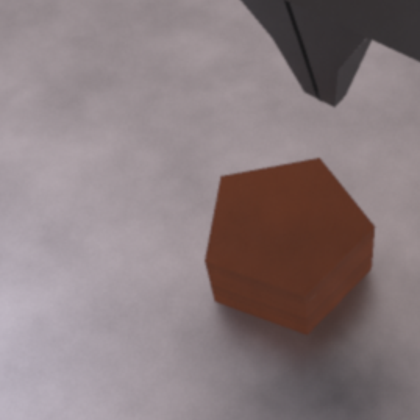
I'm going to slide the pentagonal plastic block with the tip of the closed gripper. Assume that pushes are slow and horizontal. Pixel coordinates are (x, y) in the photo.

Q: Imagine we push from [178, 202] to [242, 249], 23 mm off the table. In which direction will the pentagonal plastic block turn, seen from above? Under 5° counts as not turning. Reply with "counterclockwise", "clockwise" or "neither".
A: counterclockwise
